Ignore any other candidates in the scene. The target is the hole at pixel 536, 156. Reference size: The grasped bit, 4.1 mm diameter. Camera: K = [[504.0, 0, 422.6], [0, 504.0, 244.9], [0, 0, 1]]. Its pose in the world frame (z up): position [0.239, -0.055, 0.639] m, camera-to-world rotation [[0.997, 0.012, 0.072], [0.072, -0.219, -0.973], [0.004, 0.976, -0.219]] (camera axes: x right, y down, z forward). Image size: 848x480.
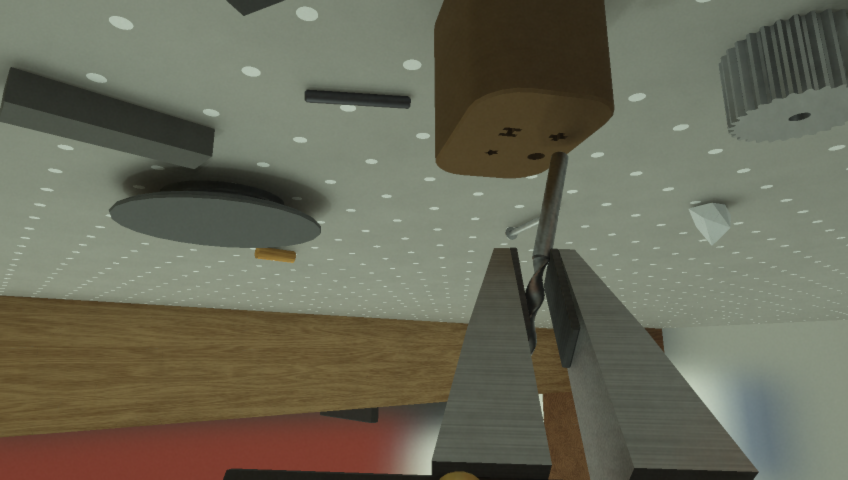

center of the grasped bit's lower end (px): (560, 156)
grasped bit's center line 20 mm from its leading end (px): (547, 225)
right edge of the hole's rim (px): (544, 155)
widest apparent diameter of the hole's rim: 18 px
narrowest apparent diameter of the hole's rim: 7 px
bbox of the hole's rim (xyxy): [527, 153, 544, 159]
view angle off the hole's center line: 68 degrees
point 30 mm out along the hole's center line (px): (542, 270)
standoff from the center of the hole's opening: 3.4 mm
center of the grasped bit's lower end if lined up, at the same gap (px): (536, 168)
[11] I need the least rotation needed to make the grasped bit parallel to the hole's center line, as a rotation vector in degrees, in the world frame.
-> [13, 17, 0]
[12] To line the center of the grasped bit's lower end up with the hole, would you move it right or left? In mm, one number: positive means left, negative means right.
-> +5.8
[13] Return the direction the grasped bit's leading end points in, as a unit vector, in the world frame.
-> [0.28, -0.22, -0.93]
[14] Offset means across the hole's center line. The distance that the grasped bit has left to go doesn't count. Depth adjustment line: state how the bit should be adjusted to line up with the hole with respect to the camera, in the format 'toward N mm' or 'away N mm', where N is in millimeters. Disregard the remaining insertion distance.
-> away 7.2 mm
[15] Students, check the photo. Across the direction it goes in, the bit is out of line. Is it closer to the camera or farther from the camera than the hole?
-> Closer
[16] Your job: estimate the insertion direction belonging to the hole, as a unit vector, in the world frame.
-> [0.00, 0.00, -1.00]
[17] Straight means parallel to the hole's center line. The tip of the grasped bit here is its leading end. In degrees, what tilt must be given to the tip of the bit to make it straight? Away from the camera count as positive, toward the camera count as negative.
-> -18°
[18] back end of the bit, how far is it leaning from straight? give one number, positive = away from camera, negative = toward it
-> -18°
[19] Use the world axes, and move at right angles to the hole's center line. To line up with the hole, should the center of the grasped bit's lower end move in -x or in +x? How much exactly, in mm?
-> 3.2 mm -x
